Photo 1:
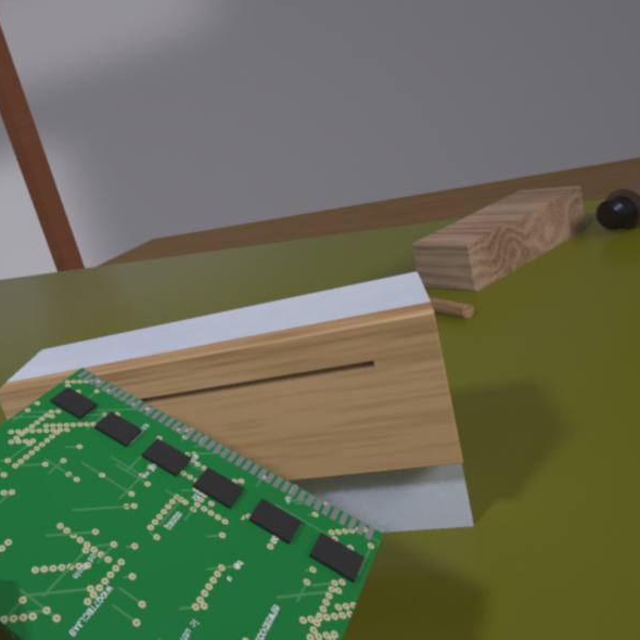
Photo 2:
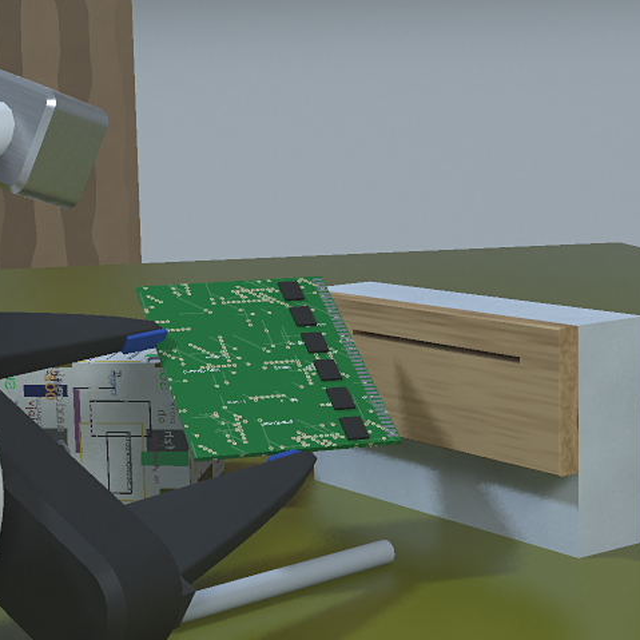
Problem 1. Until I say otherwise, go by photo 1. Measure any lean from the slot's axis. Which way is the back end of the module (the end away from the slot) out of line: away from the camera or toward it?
Away from the camera
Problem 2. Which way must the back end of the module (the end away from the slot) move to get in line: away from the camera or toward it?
Toward it
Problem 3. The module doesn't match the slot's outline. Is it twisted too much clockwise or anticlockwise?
clockwise
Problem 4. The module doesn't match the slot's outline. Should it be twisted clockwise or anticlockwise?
anticlockwise
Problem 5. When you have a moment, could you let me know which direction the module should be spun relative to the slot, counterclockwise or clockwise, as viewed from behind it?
Counterclockwise
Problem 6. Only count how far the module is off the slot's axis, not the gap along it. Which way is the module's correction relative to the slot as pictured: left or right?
Left
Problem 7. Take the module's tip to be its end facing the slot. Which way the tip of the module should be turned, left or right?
It should be turned to the left.
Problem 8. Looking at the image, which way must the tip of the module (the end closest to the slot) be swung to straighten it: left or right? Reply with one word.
left
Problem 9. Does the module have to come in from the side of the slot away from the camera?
No
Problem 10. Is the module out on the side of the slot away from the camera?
No
